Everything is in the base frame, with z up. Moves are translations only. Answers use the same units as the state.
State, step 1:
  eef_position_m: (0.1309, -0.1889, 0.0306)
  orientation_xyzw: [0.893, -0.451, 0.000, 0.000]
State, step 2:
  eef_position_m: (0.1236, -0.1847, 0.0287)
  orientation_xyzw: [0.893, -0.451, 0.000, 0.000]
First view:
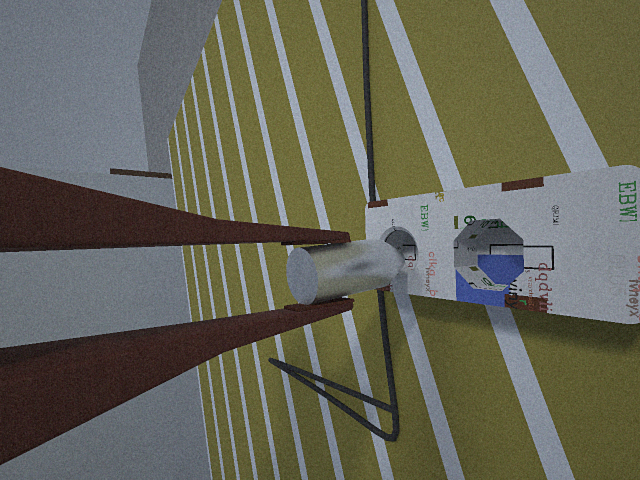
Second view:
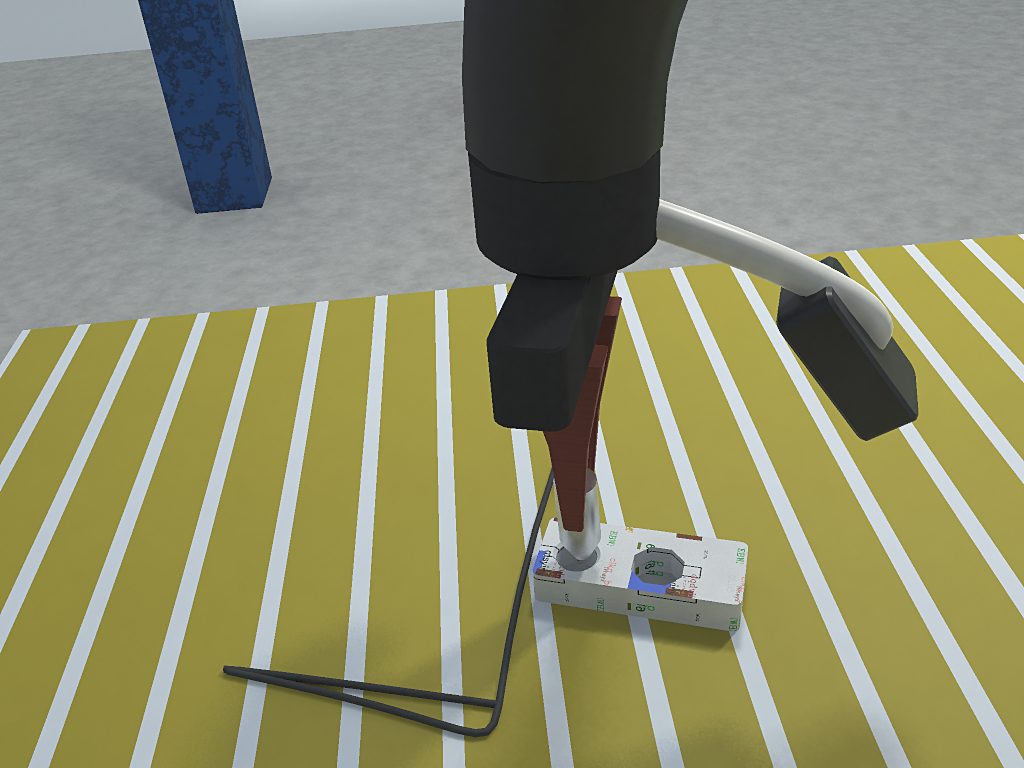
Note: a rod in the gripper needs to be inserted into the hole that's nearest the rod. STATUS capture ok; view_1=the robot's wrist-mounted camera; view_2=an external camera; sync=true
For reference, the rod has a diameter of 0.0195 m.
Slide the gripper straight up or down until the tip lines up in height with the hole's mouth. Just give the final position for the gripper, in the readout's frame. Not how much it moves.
(0.1236, -0.1847, 0.0251)
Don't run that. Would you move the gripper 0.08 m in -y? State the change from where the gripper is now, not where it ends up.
(0.0000, -0.0800, 0.0000)
